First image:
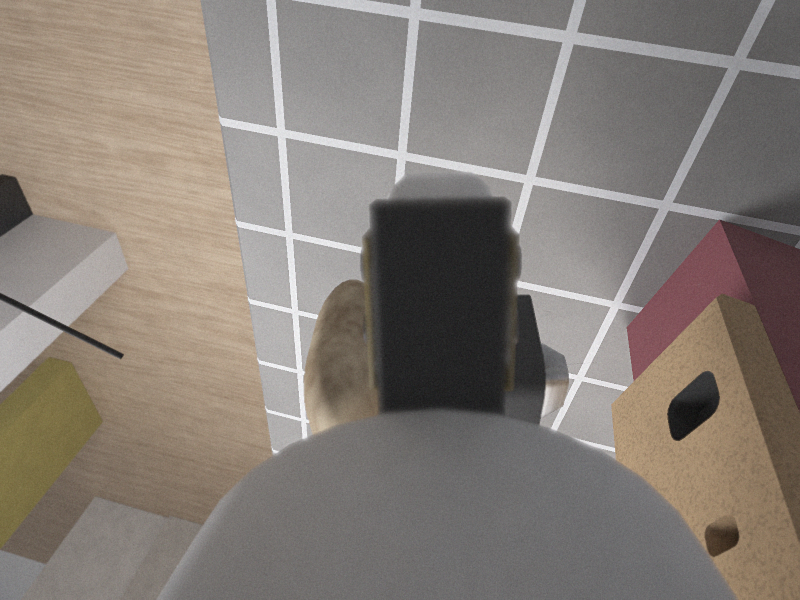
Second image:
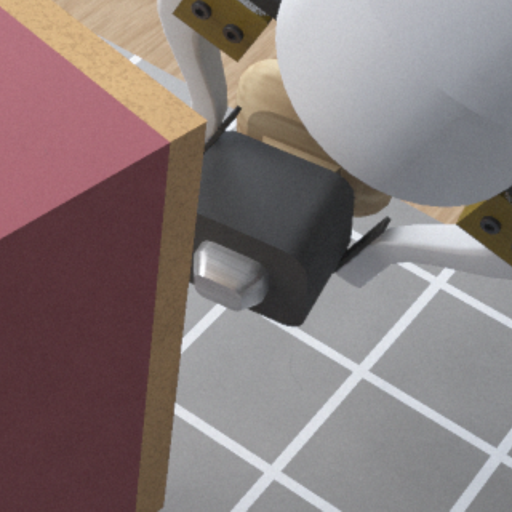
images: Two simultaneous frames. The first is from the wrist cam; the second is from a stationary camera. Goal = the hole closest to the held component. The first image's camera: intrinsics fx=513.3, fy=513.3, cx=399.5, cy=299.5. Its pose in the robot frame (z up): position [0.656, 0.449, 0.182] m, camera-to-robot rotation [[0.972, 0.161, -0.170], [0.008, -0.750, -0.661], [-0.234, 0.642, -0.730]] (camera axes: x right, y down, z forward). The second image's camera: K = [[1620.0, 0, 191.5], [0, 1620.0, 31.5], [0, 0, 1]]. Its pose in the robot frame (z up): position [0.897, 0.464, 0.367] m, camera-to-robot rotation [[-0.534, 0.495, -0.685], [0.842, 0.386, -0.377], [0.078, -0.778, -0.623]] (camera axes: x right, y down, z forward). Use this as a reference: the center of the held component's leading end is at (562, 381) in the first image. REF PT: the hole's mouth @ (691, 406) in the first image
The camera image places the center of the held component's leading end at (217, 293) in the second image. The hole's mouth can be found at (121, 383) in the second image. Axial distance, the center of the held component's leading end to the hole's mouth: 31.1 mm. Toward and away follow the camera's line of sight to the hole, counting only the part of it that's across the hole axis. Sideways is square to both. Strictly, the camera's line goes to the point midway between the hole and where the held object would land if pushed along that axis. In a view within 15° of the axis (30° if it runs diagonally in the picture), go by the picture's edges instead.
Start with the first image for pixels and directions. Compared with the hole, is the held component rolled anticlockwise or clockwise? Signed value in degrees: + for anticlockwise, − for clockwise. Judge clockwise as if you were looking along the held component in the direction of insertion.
1
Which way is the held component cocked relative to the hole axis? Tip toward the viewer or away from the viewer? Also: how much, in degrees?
Toward, 5°
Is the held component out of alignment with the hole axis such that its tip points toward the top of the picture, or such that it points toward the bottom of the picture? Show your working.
Tip at (562, 381)
50 mm back along its center line: (353, 379)
If it were straight, that would be at (363, 307)
The difference has a component of 73.0 px toward the bottom of the picture
At about 4.18 px/mm, that's 73.0 / 4.18 = 17.5 mm
Its rear end leans asin(17.5 / 50) = 20° that way, so its tip points toward the top of the picture
=> Up
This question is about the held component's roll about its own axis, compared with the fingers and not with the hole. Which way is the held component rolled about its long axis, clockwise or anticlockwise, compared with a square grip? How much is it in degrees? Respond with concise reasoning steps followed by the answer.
Across its tip, its midline runs from (559, 367) to (566, 395)
Square in the fingers, that would run from (558, 373) to (567, 389)
So it's rolled about 25° clockwise
=> Clockwise, 25°
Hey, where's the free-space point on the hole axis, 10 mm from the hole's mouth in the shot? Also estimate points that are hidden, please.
(652, 391)
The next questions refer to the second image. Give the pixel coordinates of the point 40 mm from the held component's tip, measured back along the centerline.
(297, 167)
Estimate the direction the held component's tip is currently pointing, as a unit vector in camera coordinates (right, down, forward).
[-0.48, 0.65, -0.58]
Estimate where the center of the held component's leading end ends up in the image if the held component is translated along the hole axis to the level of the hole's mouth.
(112, 362)
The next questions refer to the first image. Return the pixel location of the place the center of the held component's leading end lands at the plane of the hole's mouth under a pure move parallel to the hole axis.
(685, 426)
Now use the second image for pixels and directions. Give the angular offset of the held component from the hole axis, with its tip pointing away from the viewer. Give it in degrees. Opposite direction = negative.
0
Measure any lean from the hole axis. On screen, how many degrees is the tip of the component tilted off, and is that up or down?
21°, down
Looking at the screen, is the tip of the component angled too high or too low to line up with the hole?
Too low
